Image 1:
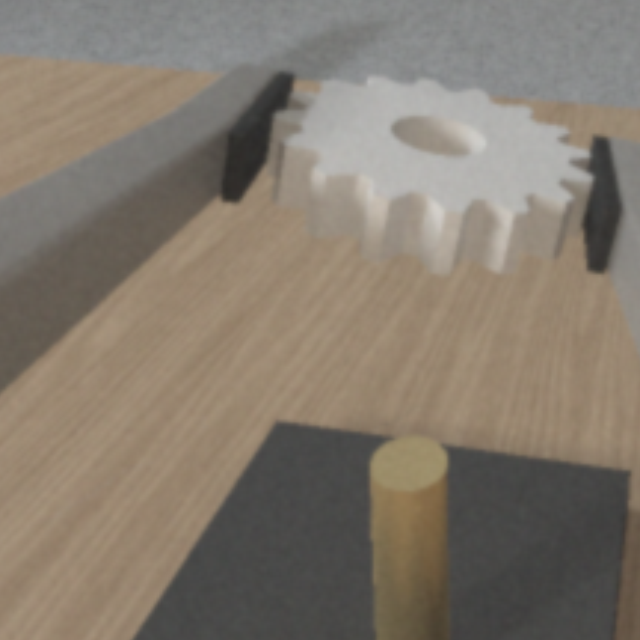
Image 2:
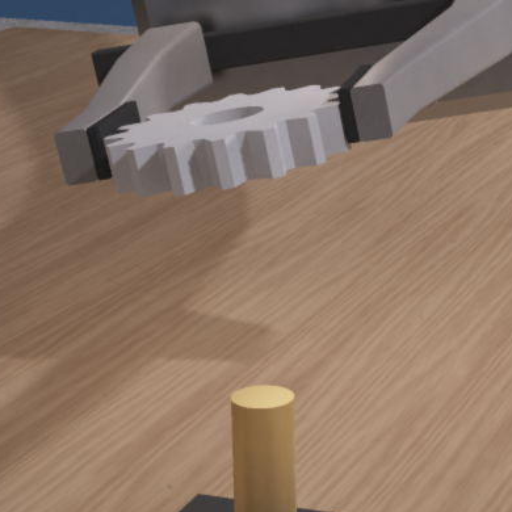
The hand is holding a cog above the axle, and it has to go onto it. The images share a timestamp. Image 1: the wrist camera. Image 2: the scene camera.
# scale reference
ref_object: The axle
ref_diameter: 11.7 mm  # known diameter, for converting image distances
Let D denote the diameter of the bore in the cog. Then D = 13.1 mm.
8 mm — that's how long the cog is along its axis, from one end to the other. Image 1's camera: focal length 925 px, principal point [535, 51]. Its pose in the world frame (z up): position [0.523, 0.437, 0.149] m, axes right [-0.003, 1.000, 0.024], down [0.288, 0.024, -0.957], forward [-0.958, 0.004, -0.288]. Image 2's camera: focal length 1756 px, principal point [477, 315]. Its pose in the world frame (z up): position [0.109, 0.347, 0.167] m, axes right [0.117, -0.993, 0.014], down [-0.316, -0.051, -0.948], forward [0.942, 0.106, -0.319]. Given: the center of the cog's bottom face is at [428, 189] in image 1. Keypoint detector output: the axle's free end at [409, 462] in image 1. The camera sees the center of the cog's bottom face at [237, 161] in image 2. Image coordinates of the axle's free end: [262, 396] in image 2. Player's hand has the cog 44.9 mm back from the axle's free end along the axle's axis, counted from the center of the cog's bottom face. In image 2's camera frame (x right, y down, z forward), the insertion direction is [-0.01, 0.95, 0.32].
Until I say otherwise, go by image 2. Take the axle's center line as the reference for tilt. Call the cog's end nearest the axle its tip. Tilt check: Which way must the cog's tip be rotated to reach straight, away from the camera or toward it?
The tip must be rotated 2° away from the camera.
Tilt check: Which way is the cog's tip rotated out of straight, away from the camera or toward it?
The tip is rotated 2° toward the camera.
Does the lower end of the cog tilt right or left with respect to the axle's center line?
right
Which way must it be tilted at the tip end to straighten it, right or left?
left
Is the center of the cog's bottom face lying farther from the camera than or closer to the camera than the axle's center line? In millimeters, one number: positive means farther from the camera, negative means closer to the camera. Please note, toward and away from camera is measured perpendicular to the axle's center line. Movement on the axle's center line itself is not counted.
0
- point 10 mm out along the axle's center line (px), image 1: [408, 406]
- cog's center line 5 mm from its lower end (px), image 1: [434, 157]
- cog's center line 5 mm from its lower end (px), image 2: [231, 133]
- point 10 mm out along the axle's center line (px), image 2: [261, 345]
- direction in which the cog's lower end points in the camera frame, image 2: [0.17, 0.94, 0.30]
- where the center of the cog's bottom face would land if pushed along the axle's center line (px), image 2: [244, 397]
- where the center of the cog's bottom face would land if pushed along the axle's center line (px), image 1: [430, 458]
